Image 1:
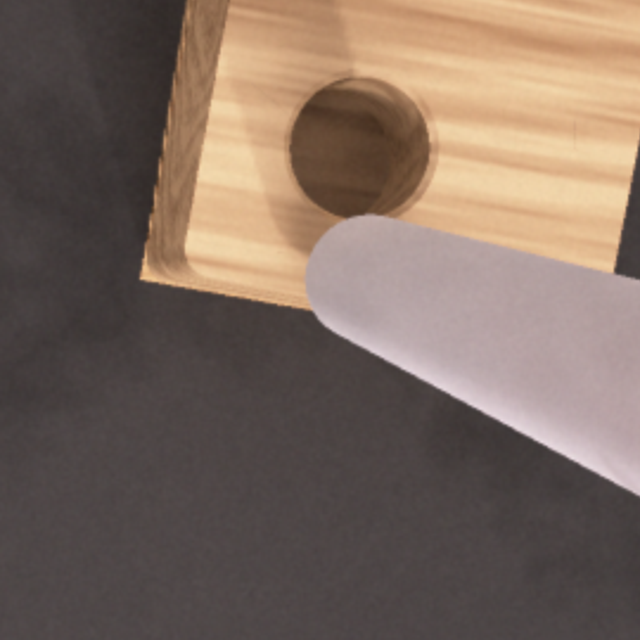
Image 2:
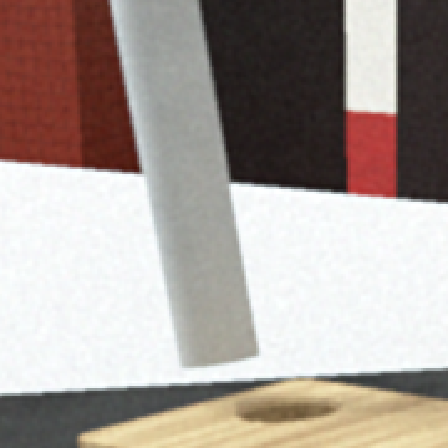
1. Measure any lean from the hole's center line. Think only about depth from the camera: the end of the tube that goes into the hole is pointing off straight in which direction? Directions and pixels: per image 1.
Away from the camera
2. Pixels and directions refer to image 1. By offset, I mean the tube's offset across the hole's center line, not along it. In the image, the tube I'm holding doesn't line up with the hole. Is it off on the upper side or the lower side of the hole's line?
lower
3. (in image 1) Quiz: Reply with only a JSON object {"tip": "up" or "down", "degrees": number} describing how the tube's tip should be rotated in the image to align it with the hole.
{"tip": "down", "degrees": 7}
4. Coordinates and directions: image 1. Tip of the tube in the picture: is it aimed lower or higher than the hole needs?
higher
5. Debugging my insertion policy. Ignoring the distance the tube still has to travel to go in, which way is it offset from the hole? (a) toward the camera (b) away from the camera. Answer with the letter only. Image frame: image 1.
a
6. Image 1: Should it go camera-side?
No.
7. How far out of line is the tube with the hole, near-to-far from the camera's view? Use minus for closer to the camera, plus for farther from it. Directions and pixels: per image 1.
-4 mm
